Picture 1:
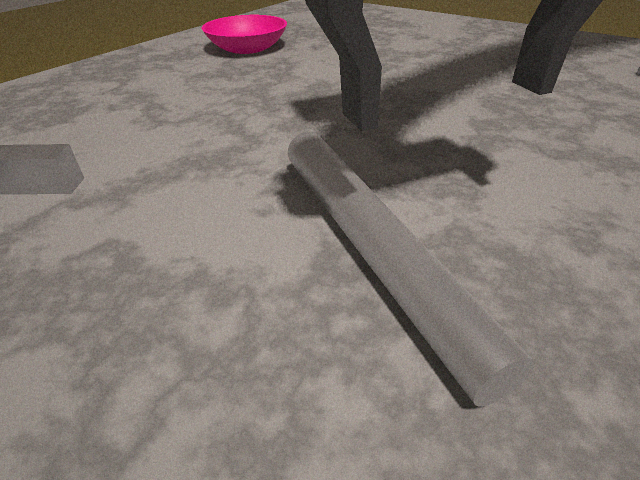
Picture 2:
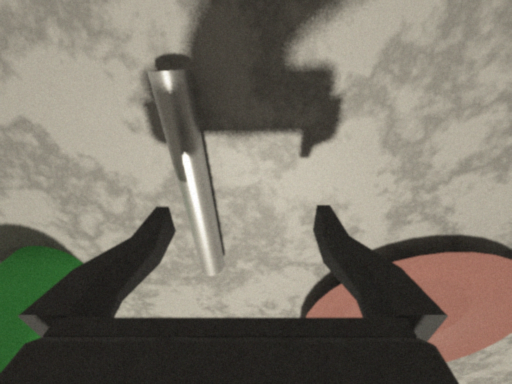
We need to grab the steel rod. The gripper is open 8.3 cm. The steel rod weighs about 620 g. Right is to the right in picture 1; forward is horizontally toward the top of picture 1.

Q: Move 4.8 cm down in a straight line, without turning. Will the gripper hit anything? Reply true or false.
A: true
